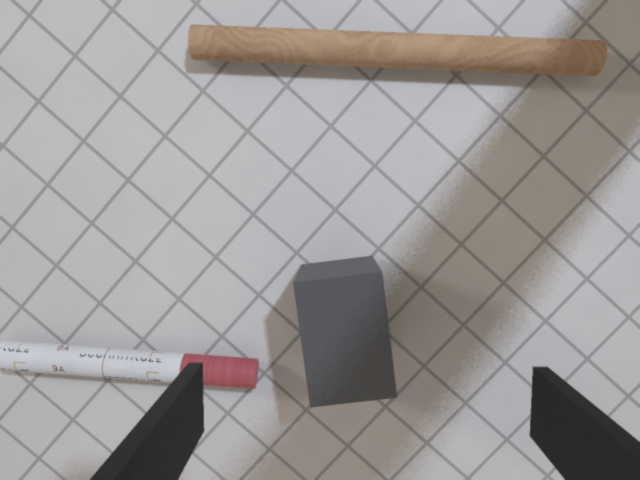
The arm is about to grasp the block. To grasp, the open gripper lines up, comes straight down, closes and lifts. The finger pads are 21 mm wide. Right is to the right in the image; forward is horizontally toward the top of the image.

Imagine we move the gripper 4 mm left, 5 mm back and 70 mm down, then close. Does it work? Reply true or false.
false

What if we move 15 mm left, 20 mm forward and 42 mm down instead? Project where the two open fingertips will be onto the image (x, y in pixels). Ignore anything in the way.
(193, 297) and (447, 299)

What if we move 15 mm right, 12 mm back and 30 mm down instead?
(268, 395) and (538, 398)
